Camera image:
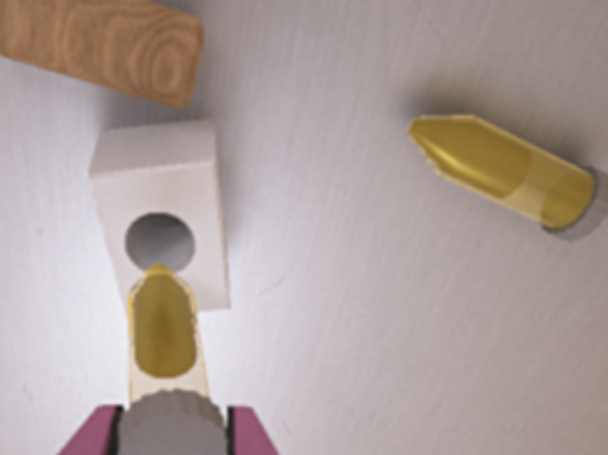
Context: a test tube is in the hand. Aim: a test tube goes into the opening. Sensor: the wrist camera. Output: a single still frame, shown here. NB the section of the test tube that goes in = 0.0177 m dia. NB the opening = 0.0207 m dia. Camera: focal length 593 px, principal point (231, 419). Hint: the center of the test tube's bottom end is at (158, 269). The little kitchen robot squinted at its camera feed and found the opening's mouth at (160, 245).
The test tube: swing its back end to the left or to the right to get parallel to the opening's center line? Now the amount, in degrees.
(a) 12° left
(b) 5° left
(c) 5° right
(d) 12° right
b
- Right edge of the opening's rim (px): (195, 249)
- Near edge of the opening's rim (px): (162, 212)
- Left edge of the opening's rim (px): (124, 240)
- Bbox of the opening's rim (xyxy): [124, 211, 195, 276]
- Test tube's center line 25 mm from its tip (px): (163, 324)
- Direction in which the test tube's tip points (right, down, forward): [-0.13, -0.72, 0.68]
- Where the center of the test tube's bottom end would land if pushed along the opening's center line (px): (160, 248)
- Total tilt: 5°
